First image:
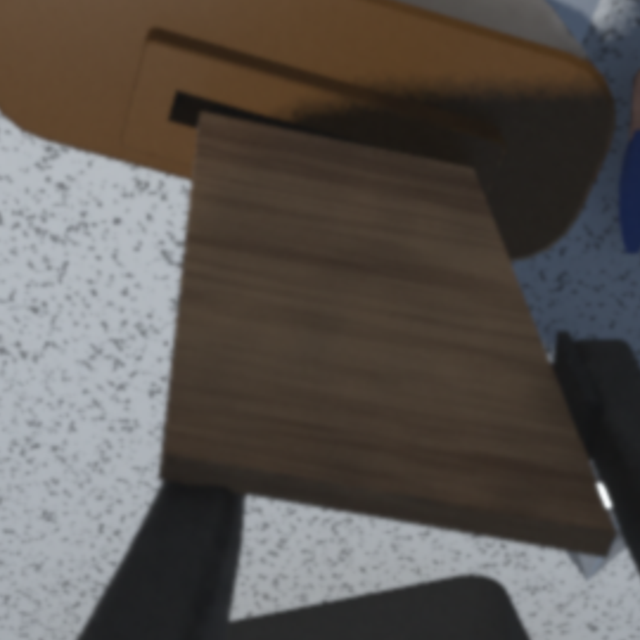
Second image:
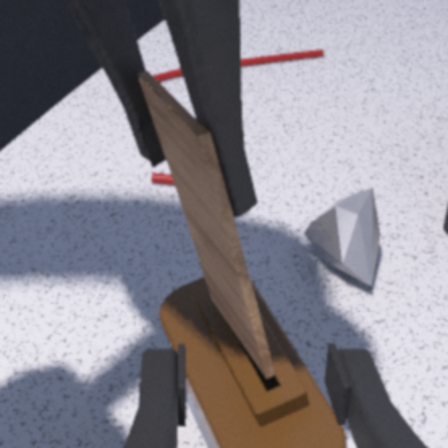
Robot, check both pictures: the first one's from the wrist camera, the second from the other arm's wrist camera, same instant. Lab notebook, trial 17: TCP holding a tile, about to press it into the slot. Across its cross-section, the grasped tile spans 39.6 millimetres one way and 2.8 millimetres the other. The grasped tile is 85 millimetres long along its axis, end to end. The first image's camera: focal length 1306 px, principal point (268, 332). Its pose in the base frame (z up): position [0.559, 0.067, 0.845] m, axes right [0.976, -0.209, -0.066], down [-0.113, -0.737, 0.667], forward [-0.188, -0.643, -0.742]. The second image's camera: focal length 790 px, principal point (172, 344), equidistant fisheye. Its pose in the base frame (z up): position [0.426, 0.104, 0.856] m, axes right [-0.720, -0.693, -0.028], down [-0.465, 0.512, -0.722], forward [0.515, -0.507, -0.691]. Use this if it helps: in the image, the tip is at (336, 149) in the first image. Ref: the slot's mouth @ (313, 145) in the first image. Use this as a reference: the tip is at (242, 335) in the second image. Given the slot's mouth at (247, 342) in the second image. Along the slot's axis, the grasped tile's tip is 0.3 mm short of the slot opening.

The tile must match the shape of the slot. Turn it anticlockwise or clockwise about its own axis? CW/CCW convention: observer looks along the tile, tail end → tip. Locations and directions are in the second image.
clockwise
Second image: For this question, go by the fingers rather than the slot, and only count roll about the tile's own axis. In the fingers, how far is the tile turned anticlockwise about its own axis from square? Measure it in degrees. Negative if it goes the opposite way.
-13
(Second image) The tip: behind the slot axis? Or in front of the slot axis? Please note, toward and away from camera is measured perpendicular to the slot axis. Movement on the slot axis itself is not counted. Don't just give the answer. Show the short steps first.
The second image: tip at (242, 335), slot at (247, 342)
The first image: tip at (336, 149), slot at (313, 145)
Let g be the gap along the axis, d the offset away from the second image's camera, and s the offset to the right in the second image
s ≈ -1.0 mm
In the second image it looks 2.5 mm out along the axis: 0.67 g + 0.74 d = 2.5
In the first image it looks 3.1 mm across the axis (right is positive): 0.84 d - 0.54 s = 3.1
Solving: g = 0.4 mm, d = 3.0 mm
Answer: behind
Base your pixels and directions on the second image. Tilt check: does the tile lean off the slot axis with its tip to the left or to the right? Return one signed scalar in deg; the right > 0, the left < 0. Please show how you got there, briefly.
Tip at (242, 335)
50 mm back along its center line: (204, 210)
If it were straight, that would be at (205, 211)
The difference has a component of 0.4 px to the left
At about 3.78 px/mm, that's 0.4 / 3.78 = 0.1 mm
Its tail end leans asin(0.1 / 50) = 0° that way
Answer: 0
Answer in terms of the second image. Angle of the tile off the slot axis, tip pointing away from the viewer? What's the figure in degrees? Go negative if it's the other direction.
0
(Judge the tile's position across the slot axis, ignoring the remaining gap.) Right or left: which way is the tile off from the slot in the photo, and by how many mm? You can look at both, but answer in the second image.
Left, 1.0 mm
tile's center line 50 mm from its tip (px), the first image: (361, 314)
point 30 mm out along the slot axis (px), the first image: (321, 232)
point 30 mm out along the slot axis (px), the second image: (227, 272)
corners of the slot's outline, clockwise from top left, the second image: (217, 303), (230, 297), (281, 385), (266, 392)
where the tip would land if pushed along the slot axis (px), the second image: (242, 335)
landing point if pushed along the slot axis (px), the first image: (336, 148)
